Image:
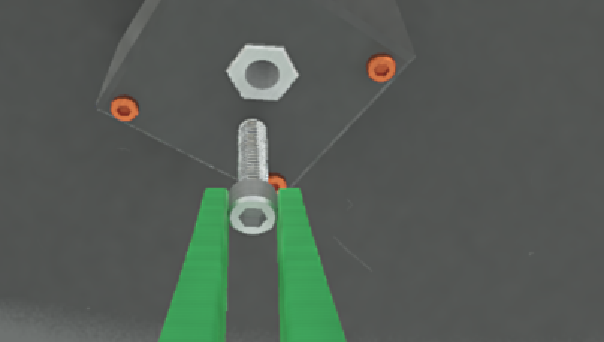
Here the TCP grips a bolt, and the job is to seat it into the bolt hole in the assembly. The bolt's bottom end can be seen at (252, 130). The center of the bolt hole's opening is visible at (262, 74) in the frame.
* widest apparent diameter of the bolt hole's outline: 35 px
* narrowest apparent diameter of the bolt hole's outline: 29 px
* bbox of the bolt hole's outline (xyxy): [244, 59, 279, 89]
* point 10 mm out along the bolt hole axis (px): (261, 102)
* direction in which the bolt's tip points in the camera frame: [0.03, -0.58, 0.81]
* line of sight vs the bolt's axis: 33.3 degrees
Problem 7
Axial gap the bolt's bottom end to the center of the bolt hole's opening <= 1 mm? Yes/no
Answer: yes
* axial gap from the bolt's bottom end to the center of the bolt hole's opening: 0.4 mm
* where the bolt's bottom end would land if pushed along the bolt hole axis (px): (252, 129)
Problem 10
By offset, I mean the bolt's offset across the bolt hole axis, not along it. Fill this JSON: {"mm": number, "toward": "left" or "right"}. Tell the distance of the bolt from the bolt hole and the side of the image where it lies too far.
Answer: {"mm": 1.7, "toward": "left"}
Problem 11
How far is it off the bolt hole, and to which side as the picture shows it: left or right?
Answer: 1.7 mm to the left
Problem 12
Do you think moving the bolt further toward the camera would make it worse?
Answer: No
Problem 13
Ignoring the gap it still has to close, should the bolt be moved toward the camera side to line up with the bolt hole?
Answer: Yes
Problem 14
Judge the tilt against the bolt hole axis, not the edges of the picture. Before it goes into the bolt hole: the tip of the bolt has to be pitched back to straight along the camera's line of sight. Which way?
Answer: Toward the lens
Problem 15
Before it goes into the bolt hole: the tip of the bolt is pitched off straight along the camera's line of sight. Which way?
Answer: Away from the lens
